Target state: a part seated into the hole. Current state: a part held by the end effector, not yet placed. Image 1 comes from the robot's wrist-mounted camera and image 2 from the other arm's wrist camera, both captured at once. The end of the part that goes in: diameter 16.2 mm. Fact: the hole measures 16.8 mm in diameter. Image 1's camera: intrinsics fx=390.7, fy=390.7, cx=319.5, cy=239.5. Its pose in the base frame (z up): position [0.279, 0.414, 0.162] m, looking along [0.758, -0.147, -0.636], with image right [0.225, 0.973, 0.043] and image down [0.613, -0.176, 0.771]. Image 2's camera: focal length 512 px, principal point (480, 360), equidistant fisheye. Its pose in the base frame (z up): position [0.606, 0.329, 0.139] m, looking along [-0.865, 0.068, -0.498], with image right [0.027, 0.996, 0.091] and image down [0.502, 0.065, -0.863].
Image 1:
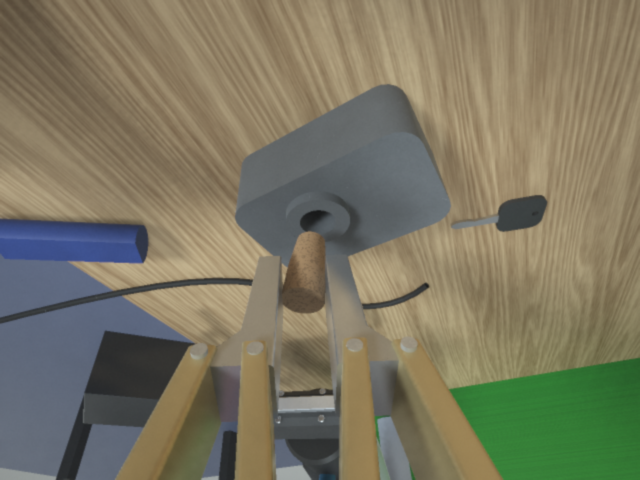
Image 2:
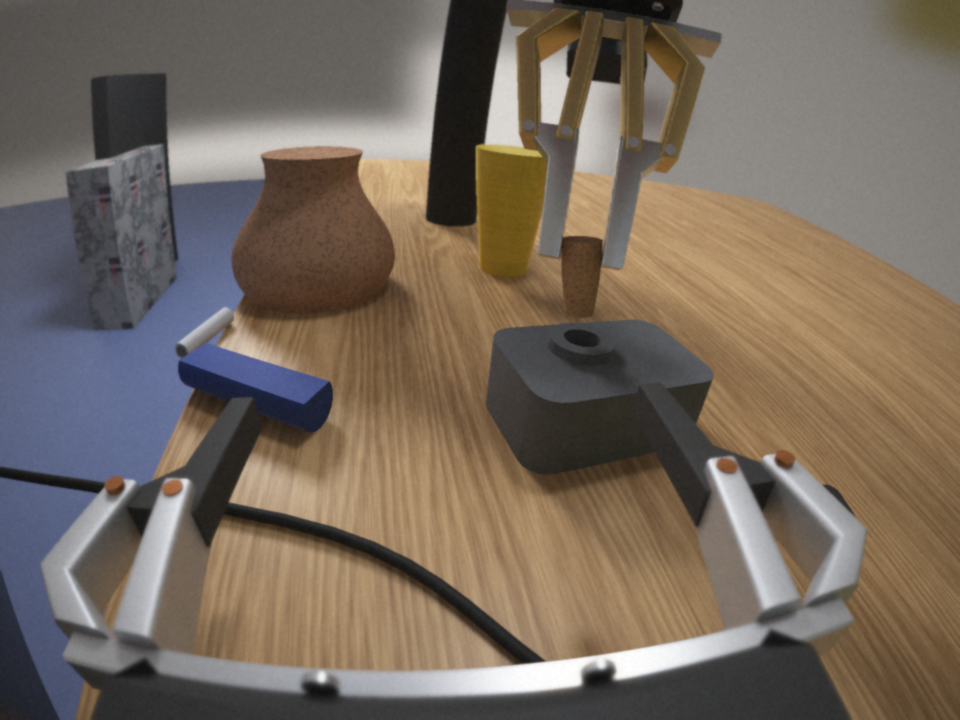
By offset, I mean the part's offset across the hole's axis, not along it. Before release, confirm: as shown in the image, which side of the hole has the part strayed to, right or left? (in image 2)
Left
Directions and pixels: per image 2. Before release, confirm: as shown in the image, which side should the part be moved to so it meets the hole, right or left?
Right
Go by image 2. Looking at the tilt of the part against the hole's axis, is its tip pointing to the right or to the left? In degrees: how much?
7.8° right
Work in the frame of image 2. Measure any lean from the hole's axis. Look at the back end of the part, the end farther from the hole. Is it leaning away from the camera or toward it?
Away
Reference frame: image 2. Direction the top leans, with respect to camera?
Away from the camera.
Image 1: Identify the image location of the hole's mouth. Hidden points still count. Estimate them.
(317, 222)
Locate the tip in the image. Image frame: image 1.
(311, 241)
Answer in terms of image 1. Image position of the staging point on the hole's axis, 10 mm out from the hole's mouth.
(318, 239)
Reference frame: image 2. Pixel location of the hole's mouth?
(582, 337)
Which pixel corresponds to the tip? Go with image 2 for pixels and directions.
(579, 313)
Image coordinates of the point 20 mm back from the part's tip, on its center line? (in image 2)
(581, 268)
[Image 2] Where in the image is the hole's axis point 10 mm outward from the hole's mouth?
(586, 317)
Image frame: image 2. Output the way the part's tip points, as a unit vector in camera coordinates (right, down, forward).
[0.02, 0.92, 0.40]
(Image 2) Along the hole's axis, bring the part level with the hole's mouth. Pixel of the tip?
(574, 336)
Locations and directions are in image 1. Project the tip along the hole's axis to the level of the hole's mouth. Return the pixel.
(310, 222)
